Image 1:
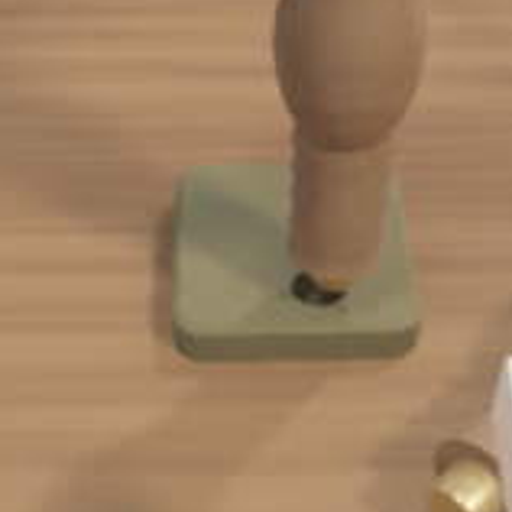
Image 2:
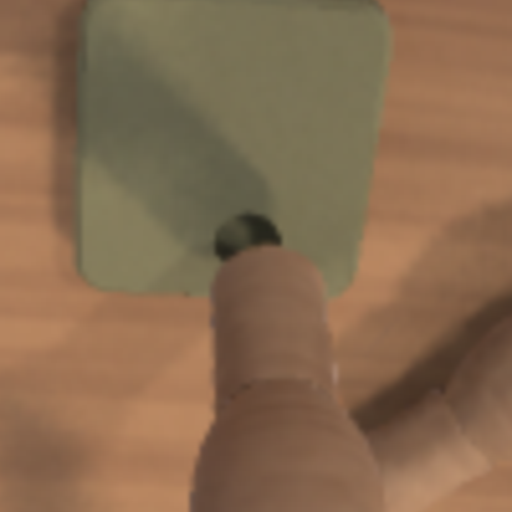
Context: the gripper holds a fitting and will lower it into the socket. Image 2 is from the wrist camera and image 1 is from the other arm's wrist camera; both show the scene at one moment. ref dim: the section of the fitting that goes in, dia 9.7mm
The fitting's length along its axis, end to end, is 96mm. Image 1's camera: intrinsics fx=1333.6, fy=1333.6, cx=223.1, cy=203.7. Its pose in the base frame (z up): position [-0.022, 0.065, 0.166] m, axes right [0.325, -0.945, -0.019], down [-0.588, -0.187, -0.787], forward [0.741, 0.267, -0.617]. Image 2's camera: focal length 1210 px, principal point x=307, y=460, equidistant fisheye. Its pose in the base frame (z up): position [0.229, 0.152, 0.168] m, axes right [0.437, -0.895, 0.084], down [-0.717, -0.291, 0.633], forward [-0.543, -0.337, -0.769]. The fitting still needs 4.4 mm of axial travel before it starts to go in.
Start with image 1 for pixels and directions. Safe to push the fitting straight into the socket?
Not yet. Tilt the fitting's back end 5° away from the camera, pivoting on its leading end. Move the fitting 3 mm left and 1 mm away from the camera. Then push it straight in.
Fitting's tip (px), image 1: x=334, y=273
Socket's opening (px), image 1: x=318, y=287
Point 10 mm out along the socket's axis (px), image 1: x=320, y=243
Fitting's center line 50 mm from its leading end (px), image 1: x=349, y=41
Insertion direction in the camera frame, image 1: [0.02, 0.79, 0.62]
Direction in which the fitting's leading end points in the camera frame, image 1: [0.01, 0.73, 0.68]
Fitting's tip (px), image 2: x=264, y=266
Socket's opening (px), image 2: x=247, y=243
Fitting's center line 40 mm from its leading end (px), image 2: x=282, y=453
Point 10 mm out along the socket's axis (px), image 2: x=250, y=276
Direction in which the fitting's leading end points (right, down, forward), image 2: [-0.08, -0.70, 0.71]
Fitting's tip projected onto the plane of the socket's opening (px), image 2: x=263, y=252
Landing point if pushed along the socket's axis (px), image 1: x=334, y=292

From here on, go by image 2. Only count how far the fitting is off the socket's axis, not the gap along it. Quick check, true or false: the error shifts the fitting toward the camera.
False

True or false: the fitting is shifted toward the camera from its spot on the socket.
False
